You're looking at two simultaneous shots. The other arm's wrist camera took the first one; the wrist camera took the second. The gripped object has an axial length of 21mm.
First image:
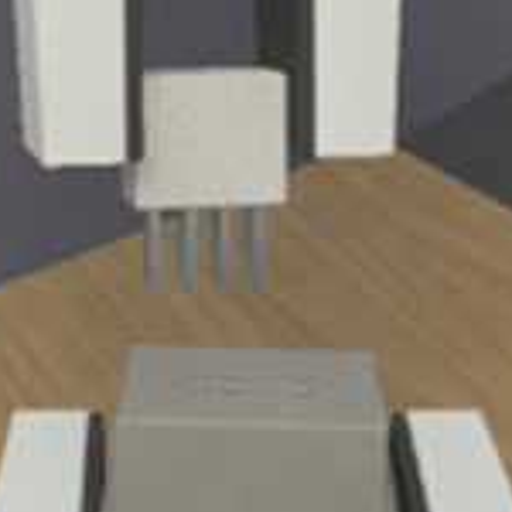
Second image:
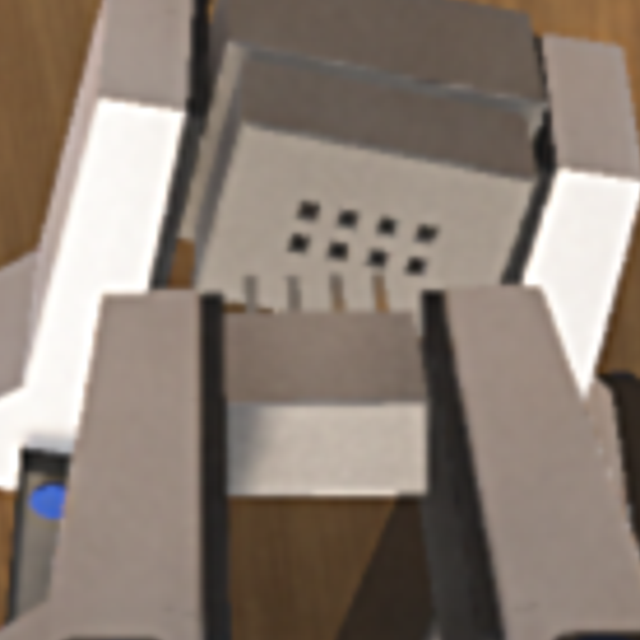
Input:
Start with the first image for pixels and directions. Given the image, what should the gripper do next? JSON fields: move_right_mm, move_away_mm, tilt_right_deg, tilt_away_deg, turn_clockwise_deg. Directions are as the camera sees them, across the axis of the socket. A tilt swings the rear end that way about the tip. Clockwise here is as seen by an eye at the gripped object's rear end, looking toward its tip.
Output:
{"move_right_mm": 4.9, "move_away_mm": -0.8, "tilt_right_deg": 1, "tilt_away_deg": -9, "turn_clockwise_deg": 14}
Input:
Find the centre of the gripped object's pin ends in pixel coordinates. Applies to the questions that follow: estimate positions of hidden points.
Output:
(204, 284)
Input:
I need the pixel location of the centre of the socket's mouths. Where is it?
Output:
(251, 383)
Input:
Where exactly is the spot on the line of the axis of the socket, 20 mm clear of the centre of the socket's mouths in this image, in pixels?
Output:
(254, 192)
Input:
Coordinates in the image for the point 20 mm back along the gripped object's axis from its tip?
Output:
(202, 85)
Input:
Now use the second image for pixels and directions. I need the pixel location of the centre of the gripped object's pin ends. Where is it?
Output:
(314, 299)
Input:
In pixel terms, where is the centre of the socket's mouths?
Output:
(363, 239)
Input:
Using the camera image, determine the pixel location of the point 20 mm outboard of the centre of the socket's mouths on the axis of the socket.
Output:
(375, 401)
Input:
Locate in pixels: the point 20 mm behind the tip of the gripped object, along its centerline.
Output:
(326, 439)
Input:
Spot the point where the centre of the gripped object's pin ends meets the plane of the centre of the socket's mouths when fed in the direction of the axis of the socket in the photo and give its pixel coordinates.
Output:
(310, 222)
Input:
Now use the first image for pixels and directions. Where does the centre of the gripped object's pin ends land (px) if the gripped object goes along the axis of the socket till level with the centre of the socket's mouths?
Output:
(203, 378)
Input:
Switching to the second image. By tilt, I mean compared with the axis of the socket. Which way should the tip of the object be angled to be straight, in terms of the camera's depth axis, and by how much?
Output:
Toward the camera, 9°
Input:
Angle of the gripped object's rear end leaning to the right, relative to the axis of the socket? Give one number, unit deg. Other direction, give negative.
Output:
1
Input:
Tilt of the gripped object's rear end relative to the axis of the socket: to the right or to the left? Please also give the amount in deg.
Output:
Right, 1 degree
